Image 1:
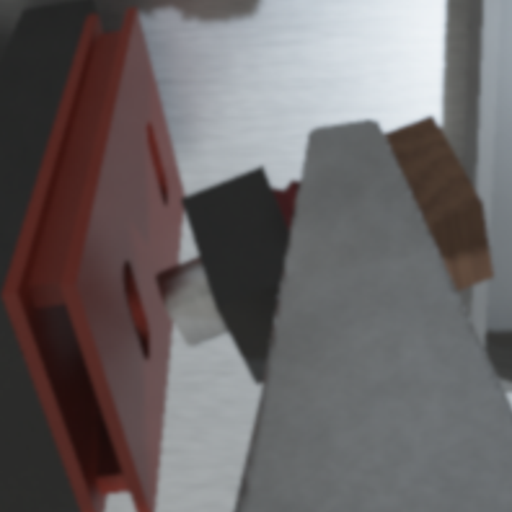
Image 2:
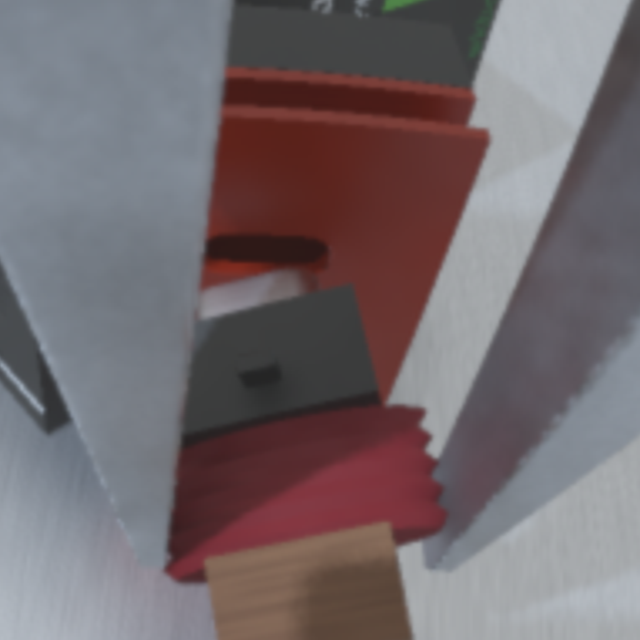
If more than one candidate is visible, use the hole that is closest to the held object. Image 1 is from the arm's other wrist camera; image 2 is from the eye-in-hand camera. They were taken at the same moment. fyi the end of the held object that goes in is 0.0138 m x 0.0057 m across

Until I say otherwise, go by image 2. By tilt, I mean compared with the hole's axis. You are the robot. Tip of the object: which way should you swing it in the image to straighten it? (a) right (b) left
a
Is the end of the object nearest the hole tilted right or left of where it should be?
left
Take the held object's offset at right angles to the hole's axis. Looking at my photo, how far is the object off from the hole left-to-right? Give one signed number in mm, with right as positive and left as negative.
-1.7 mm
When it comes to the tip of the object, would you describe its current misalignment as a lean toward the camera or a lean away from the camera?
Toward
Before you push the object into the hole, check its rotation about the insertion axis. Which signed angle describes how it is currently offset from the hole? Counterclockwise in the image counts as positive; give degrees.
+20.1°
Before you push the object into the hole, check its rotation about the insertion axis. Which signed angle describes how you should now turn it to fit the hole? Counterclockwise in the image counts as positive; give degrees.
-20.1°
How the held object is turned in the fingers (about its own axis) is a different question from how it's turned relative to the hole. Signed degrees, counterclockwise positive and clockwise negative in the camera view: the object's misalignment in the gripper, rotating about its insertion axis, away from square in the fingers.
19.3°
